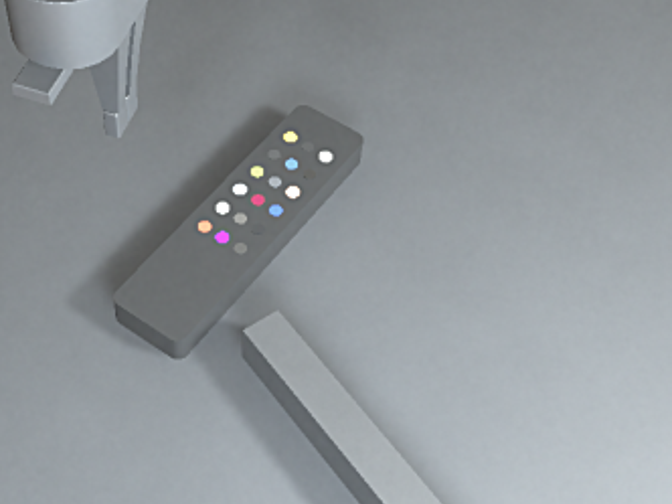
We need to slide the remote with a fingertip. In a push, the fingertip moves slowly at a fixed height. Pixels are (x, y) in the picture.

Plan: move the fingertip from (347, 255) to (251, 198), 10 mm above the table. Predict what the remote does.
It slides, and turns counterclockwise by about 20° (seen from above).
